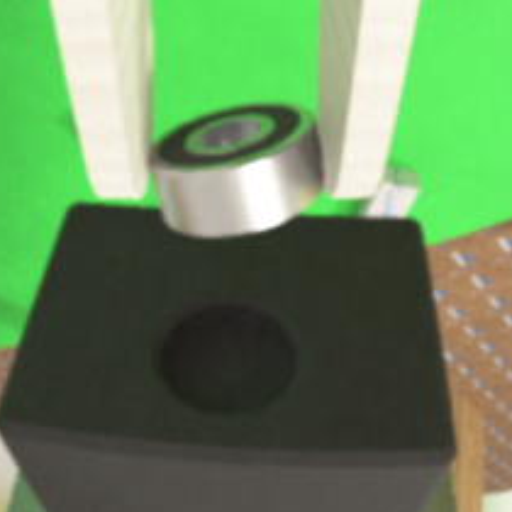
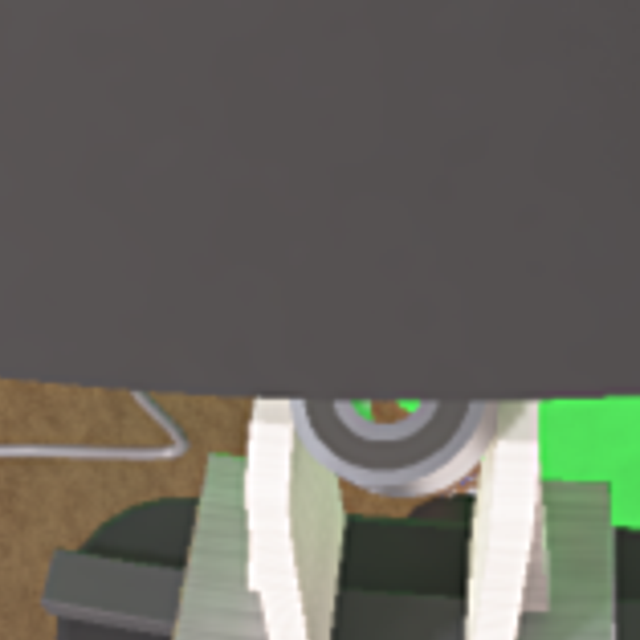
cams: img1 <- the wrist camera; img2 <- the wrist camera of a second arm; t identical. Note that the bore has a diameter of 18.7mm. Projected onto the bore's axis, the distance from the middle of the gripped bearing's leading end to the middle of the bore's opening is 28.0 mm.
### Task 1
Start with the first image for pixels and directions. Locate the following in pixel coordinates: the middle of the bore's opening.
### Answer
(228, 352)
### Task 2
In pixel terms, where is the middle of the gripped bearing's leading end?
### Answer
(244, 191)
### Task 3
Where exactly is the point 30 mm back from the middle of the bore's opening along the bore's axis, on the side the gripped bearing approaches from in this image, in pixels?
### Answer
(225, 190)
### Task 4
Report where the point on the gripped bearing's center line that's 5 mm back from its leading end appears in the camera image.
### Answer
(233, 150)
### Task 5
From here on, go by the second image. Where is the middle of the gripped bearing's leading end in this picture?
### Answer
(386, 387)
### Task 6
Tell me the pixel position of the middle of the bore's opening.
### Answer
(408, 212)
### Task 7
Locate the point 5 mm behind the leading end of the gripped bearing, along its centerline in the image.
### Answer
(400, 399)
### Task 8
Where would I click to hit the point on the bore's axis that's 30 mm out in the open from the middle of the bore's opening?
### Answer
(407, 417)
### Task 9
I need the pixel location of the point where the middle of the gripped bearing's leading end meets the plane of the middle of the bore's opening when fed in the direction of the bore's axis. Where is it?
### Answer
(382, 189)
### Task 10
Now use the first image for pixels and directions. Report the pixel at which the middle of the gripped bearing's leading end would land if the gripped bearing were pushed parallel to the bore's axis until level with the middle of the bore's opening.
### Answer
(242, 340)
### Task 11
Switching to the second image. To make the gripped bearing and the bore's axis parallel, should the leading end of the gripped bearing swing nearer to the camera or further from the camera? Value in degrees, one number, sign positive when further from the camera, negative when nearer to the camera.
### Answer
15
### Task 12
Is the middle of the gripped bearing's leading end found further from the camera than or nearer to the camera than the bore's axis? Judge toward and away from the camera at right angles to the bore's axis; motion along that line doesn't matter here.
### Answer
Further
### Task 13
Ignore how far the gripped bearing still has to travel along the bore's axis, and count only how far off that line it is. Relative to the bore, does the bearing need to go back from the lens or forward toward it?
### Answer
Forward toward the lens, 2.1 mm.
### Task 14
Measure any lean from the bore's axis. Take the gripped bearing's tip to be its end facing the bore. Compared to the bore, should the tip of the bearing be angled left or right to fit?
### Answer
Right.
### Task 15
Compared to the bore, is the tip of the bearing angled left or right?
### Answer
Left.
